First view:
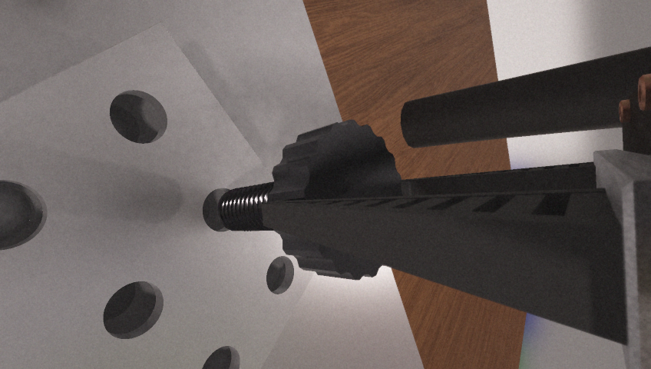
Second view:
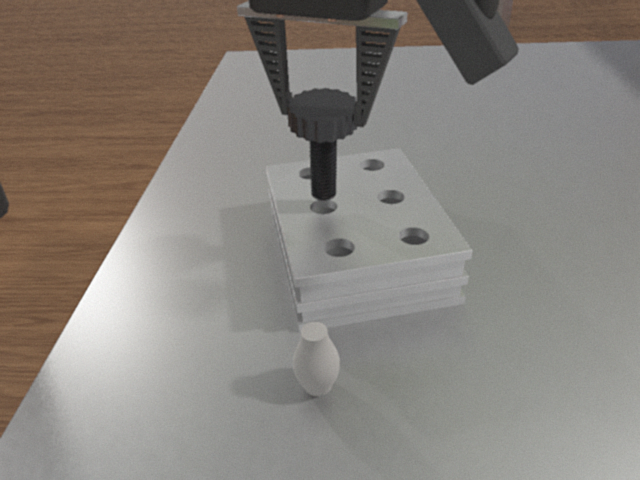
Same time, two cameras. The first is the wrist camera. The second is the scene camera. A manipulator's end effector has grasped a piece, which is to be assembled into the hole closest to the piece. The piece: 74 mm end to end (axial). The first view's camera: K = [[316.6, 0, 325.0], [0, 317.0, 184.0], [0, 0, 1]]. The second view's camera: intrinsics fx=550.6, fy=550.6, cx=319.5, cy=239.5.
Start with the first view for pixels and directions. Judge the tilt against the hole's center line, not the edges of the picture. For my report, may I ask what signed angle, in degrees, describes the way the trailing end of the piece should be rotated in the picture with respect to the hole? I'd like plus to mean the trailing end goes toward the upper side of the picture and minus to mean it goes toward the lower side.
-3°

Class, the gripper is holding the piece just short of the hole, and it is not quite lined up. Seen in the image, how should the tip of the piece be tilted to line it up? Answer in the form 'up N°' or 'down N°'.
up 3°

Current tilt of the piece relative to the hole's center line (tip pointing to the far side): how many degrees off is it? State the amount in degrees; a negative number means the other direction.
5

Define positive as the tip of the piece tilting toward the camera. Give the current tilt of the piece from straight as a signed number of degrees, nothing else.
-5

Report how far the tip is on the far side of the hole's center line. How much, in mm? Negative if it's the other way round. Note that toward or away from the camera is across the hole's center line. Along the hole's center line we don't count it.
-0.8
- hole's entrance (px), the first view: (222, 209)
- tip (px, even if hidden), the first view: (235, 209)
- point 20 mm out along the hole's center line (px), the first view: (247, 210)
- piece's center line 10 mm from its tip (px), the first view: (247, 208)
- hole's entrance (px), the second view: (323, 206)
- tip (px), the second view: (323, 193)
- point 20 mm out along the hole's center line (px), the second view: (322, 184)
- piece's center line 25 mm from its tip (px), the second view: (323, 166)
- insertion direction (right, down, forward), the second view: [0.04, 0.81, 0.59]
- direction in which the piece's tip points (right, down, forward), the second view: [0.01, 0.75, 0.66]
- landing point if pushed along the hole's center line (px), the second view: (324, 207)
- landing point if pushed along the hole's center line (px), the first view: (221, 209)
